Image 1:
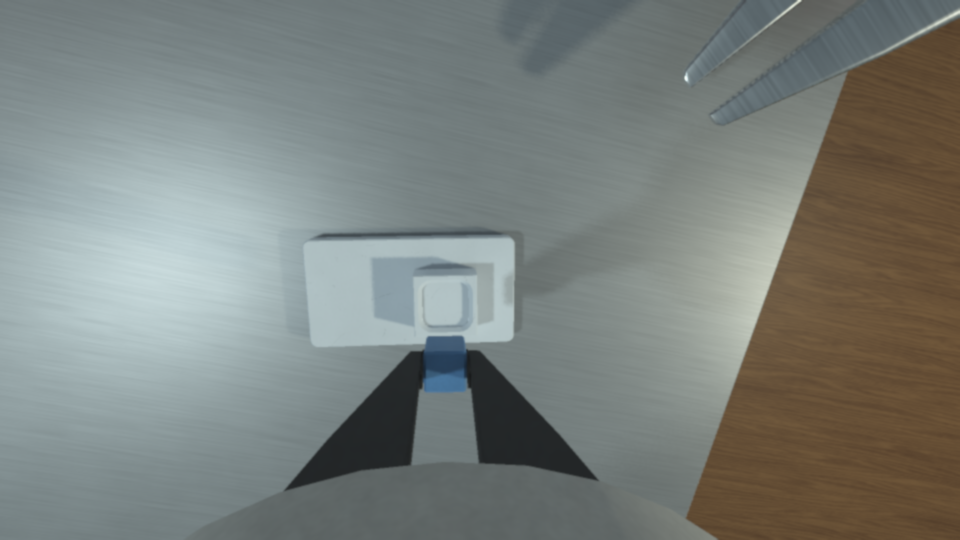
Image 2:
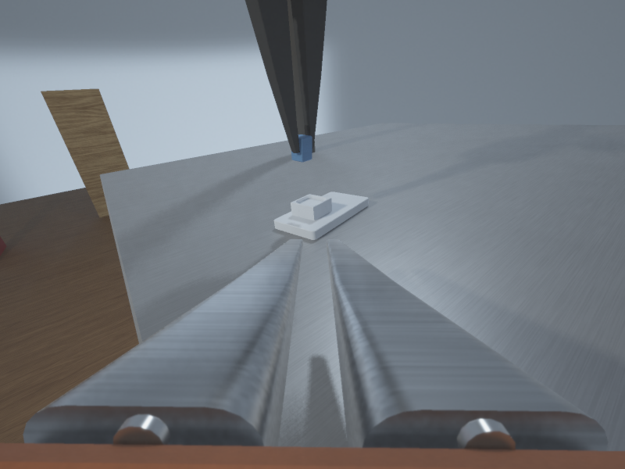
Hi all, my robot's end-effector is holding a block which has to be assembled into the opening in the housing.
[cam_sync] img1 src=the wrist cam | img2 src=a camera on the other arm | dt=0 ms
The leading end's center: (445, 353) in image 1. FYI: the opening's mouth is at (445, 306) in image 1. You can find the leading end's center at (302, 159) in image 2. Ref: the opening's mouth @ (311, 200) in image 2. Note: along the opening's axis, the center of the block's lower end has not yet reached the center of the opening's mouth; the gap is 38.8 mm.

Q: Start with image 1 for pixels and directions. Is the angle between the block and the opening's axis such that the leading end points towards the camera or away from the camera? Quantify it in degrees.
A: 5° away
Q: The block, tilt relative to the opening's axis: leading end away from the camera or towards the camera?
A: away
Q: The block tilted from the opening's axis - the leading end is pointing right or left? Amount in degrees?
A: 0°
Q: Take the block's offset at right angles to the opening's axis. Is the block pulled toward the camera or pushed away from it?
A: pushed
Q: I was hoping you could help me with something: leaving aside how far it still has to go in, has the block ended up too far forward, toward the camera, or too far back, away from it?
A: back
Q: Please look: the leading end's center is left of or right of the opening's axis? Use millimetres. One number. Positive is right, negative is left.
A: 0
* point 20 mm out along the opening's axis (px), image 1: (445, 320)
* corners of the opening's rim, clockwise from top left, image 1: (421, 284), (468, 283), (469, 328), (422, 329)
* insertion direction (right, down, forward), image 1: [-0.07, -0.22, 0.97]
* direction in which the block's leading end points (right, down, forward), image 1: [-0.07, -0.13, 0.99]
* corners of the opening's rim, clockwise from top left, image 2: (295, 201), (309, 195), (326, 198), (312, 205)
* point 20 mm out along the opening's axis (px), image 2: (309, 180)
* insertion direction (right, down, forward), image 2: [0.08, 0.89, 0.44]
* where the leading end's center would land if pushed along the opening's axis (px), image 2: (305, 199)
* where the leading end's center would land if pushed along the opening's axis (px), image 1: (445, 320)
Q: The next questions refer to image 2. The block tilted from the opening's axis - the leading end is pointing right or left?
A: left
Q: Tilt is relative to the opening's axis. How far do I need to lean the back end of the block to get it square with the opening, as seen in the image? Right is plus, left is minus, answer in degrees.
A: -4°
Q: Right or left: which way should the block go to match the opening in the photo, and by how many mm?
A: Right, 5 mm
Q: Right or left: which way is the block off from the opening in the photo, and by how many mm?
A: Left, 5 mm
